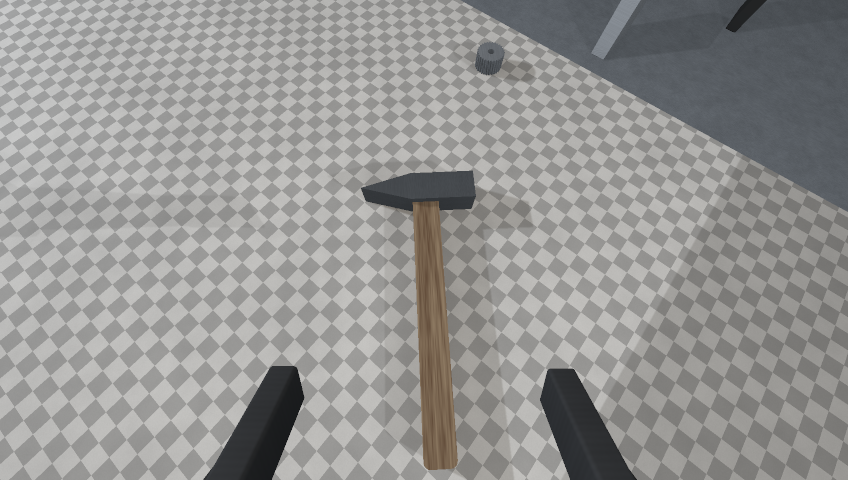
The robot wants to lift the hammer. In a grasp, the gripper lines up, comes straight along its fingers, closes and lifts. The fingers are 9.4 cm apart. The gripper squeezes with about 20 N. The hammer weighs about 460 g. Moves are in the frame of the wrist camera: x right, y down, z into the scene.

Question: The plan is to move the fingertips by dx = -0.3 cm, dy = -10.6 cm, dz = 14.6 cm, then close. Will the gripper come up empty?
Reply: Yes.

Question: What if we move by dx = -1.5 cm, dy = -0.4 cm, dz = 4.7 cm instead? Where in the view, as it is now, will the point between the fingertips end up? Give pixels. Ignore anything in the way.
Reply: (395, 335)

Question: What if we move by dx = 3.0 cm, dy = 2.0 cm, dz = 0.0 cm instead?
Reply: (498, 435)

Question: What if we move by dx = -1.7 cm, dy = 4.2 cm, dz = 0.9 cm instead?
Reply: (382, 475)

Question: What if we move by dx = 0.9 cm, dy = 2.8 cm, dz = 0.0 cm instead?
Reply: (446, 454)

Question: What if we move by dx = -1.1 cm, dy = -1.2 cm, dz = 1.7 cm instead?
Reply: (396, 338)

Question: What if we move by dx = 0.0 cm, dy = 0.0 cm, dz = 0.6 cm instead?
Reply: (422, 376)

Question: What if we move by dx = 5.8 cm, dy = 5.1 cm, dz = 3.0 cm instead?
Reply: (541, 459)
